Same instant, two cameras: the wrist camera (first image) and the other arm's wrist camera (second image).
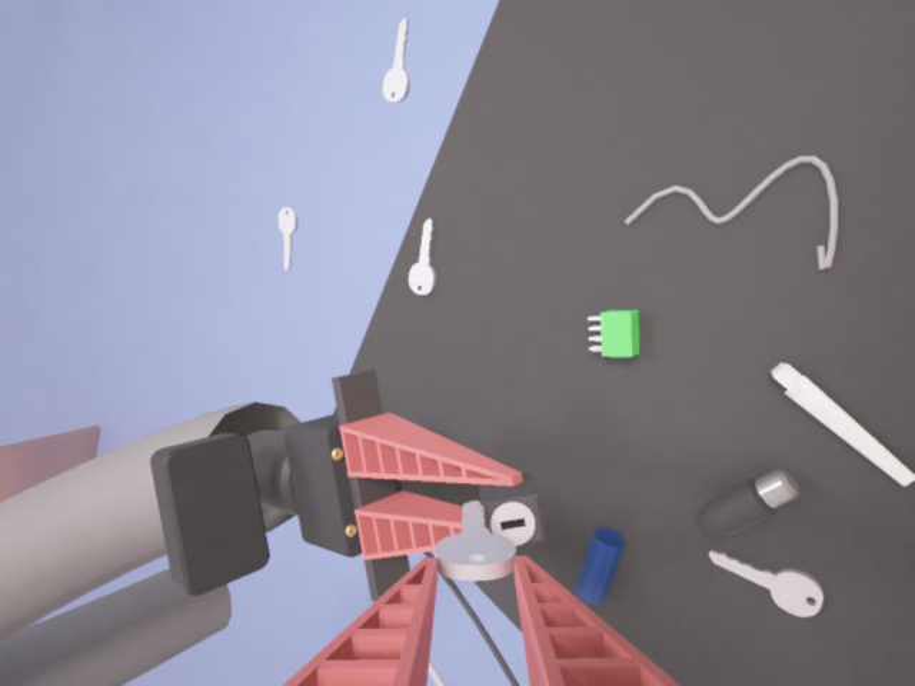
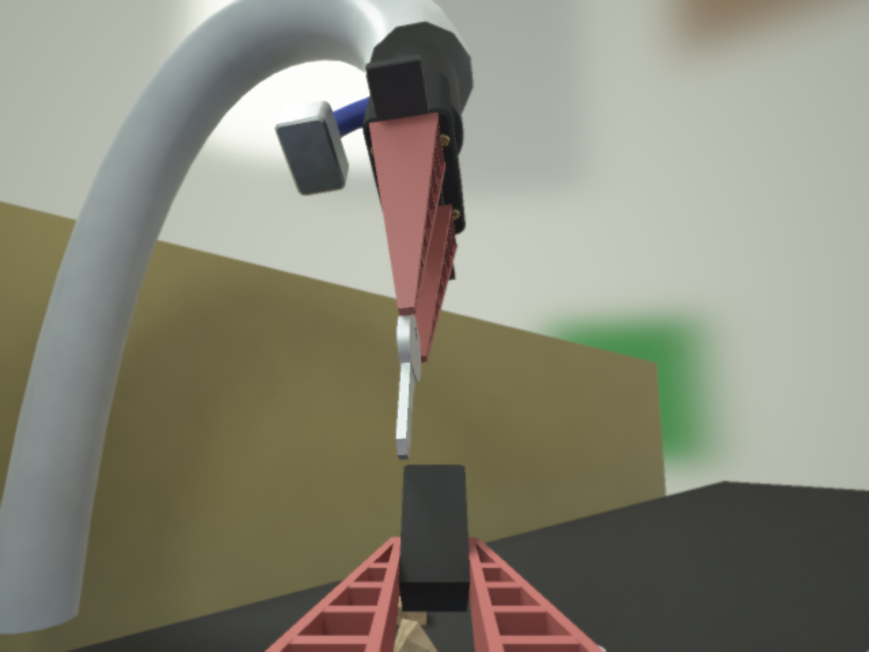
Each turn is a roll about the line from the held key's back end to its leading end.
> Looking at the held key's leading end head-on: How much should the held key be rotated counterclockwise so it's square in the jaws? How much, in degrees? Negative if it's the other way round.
0
